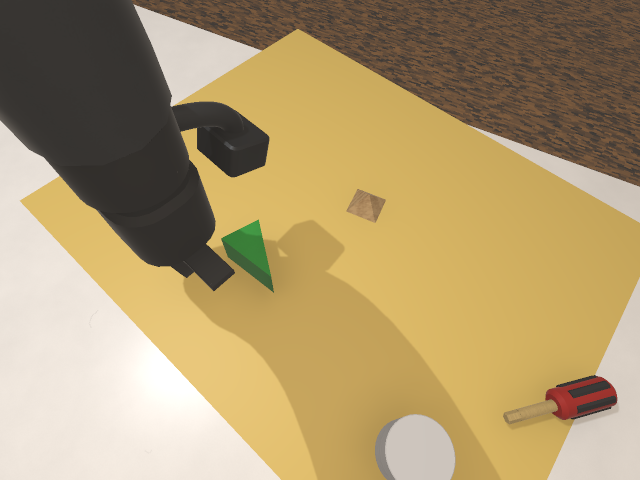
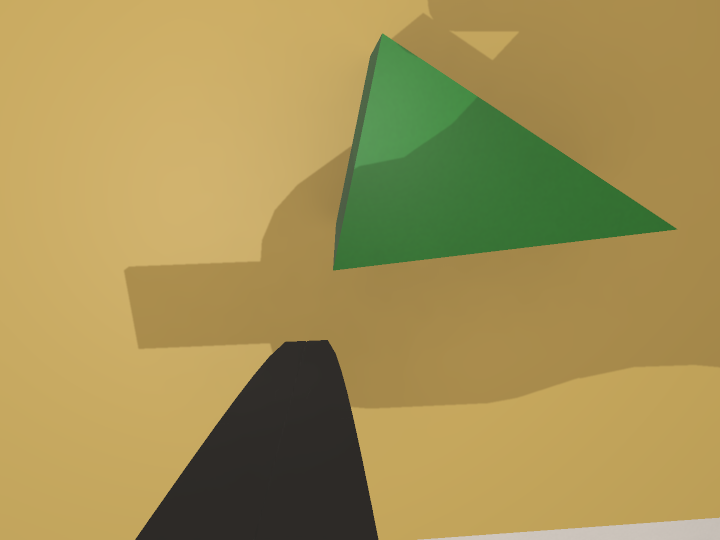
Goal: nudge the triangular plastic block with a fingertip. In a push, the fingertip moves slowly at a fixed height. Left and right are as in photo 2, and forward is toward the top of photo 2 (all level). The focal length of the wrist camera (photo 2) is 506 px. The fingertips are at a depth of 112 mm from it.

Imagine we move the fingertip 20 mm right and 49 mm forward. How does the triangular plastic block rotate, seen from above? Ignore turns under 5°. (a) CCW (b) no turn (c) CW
c

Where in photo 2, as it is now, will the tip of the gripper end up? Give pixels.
(407, 147)

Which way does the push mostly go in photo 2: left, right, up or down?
up
